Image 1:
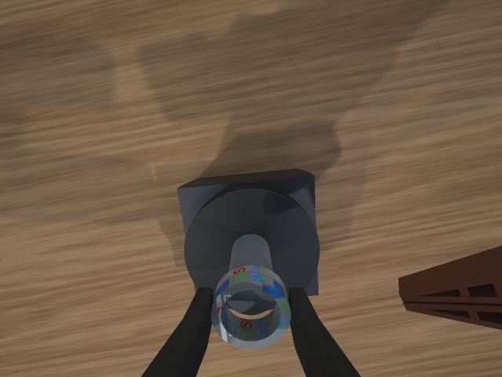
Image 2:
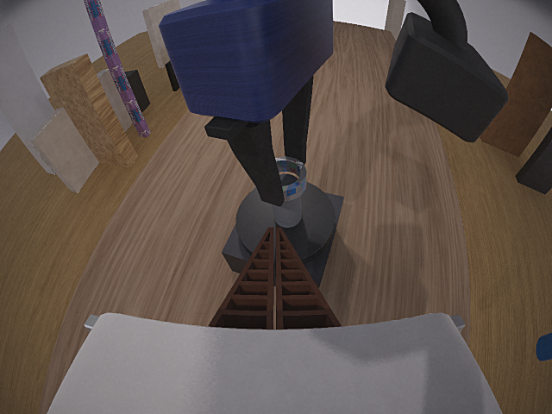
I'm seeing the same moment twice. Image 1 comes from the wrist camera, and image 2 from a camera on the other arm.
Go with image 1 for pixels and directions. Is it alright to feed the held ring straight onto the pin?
Yes. It's lined up and straight, so slide it straight on.
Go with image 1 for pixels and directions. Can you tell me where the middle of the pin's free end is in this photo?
(250, 293)
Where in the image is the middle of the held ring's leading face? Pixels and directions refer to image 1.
(251, 296)
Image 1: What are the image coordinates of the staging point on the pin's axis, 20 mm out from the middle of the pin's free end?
(250, 327)
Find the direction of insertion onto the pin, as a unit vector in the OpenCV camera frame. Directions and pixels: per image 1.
[0.00, -0.23, 0.97]
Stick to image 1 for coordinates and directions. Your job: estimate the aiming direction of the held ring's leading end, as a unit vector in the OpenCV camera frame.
[0.00, -0.23, 0.97]
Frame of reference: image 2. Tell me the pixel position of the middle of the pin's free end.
(284, 185)
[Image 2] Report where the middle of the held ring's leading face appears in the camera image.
(284, 183)
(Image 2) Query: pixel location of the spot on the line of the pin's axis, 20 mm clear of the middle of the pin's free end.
(281, 166)
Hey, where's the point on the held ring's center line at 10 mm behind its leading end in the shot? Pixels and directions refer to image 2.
(282, 174)
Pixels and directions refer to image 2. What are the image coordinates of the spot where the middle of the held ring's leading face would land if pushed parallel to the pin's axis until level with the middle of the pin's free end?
(284, 185)
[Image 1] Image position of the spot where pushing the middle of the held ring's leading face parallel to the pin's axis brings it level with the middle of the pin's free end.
(251, 293)
